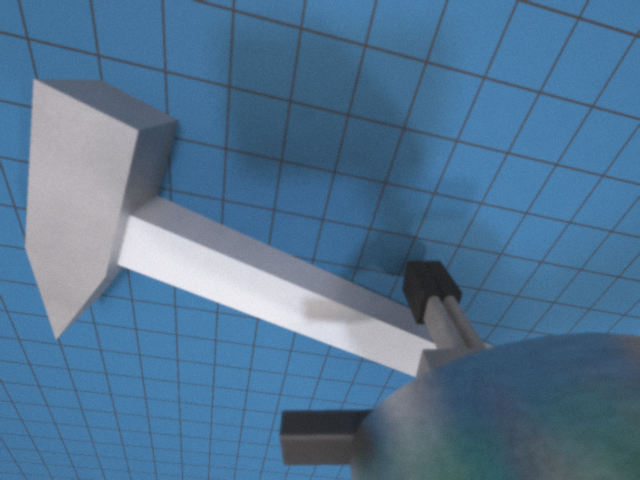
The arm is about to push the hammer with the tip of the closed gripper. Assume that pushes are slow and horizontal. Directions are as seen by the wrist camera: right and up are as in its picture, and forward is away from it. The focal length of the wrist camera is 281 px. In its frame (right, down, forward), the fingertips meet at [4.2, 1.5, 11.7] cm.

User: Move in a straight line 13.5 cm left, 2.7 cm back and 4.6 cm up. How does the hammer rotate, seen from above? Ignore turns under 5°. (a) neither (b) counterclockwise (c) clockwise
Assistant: b

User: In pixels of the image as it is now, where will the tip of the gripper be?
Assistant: [30, 143]

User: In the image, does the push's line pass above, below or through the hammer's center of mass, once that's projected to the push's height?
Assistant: Above it

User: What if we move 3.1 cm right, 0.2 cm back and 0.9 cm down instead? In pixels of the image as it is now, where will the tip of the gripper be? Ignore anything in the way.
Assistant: [496, 296]

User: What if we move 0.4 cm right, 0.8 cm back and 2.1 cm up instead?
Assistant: [439, 223]
